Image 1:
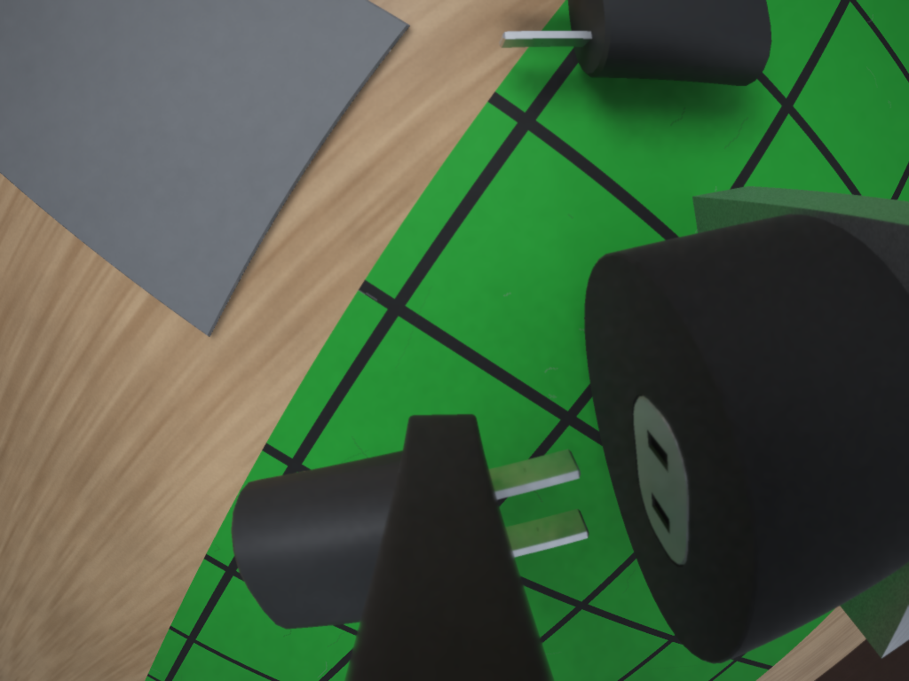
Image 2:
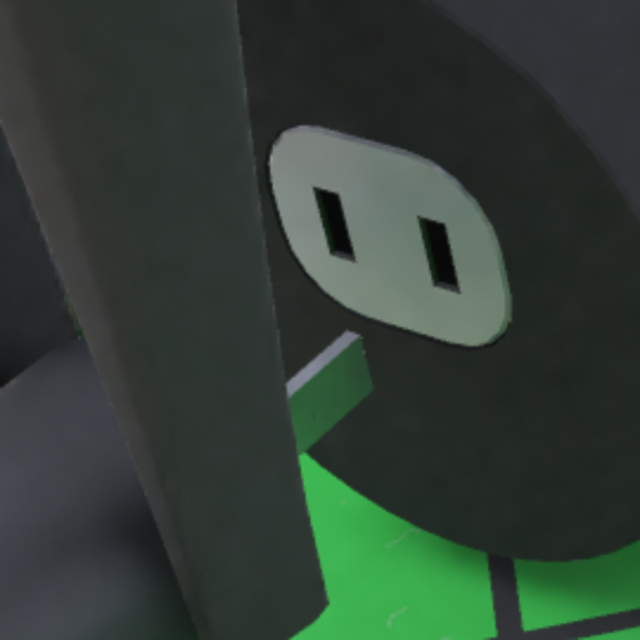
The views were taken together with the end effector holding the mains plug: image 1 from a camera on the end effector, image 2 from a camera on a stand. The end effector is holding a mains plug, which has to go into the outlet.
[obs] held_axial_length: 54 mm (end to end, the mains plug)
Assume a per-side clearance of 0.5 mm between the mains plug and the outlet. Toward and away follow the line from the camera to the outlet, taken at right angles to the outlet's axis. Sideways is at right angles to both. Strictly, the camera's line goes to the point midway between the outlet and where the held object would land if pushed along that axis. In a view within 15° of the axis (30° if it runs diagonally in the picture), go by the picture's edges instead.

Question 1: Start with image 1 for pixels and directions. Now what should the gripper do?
Shift the mains plug 2 mm toward the bottom of the picture and 3 mm toward the viewer. Then guide it straight in.
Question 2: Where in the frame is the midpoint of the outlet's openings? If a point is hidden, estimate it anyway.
(659, 482)
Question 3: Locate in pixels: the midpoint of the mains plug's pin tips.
(580, 493)
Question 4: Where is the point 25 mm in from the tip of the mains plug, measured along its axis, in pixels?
(429, 530)
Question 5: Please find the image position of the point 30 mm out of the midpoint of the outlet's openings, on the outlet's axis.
(476, 532)
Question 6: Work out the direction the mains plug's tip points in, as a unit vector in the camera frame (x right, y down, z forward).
[0.97, -0.24, -0.04]
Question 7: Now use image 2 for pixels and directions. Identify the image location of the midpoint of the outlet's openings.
(386, 239)
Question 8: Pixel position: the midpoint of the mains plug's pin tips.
(308, 339)
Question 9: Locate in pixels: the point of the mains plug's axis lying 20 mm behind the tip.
(156, 469)
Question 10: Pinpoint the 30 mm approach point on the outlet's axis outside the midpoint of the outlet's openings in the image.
(166, 424)
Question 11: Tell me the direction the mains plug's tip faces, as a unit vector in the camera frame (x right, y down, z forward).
[0.48, -0.56, 0.67]
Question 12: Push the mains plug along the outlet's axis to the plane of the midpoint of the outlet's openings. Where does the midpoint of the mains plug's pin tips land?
(393, 267)
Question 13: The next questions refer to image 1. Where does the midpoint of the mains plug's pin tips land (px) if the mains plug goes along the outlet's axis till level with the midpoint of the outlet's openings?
(651, 472)
